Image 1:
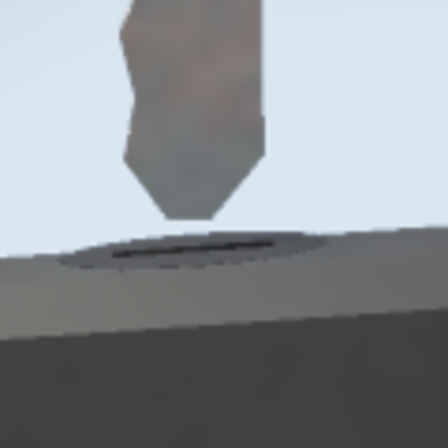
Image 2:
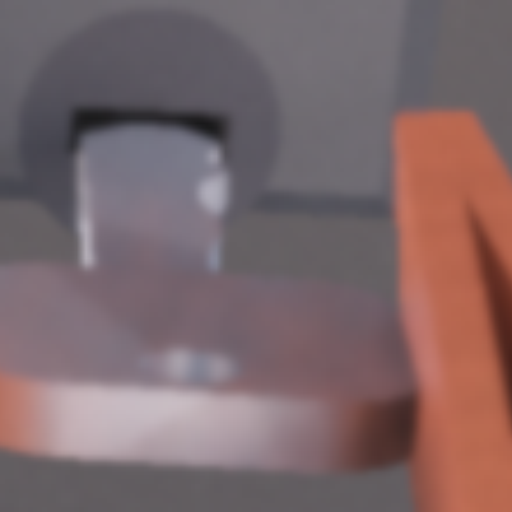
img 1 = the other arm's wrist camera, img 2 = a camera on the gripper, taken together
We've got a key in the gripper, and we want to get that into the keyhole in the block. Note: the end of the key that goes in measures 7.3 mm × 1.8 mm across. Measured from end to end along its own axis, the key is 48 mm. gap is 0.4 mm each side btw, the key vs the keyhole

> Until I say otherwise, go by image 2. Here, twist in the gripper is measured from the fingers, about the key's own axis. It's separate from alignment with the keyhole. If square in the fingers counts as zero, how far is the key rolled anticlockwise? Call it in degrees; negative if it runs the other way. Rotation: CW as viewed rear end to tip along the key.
-8.5

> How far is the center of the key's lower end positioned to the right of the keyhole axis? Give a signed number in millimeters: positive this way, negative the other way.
0.1

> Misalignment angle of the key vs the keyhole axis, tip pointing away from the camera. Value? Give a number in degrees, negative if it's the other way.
10.3

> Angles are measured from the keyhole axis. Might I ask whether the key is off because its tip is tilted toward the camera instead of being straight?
No
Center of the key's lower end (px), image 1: (190, 214)
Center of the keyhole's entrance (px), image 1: (192, 250)
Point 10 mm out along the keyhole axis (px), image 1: (181, 38)
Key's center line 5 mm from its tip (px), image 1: (188, 111)
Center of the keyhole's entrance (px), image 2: (149, 133)
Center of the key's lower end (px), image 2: (152, 144)
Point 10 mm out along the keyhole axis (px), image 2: (161, 215)
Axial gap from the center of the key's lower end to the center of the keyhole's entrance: 1.7 mm
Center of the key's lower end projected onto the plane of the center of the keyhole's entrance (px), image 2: (150, 131)
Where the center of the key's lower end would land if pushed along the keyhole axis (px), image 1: (192, 250)
